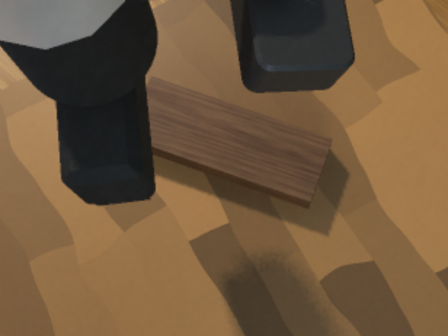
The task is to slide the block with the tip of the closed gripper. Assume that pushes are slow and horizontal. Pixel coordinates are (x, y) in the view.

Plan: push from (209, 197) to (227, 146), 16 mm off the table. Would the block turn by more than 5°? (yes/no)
no
